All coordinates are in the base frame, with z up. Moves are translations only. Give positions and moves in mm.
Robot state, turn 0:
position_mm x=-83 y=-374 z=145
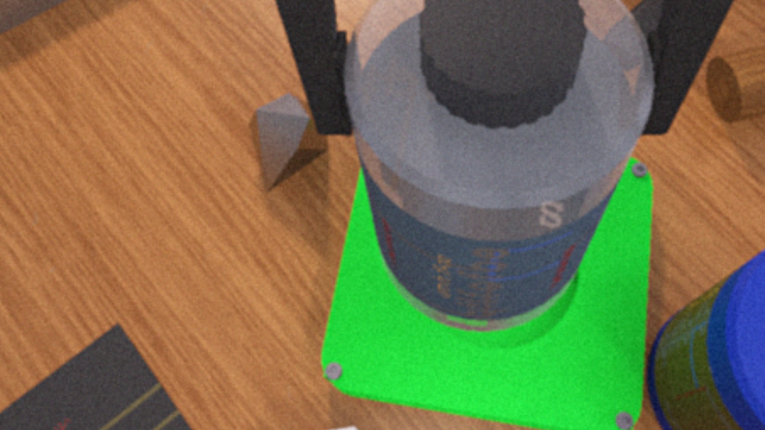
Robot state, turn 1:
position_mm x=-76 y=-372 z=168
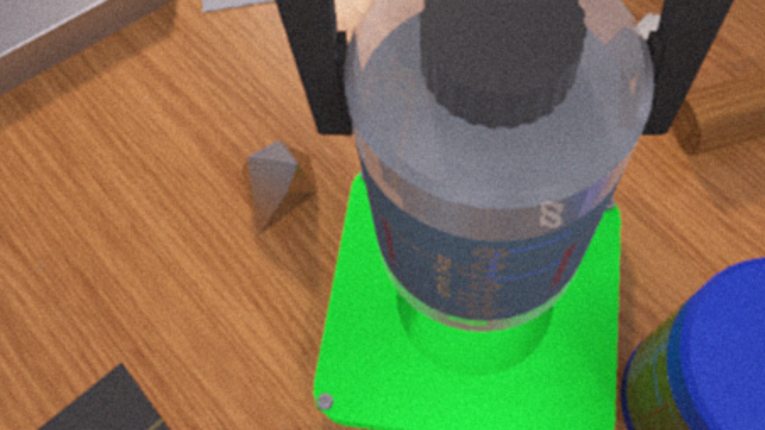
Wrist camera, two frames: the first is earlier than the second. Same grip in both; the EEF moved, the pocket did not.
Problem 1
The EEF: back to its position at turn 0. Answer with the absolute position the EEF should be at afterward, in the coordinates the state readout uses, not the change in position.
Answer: x=-83 y=-374 z=145
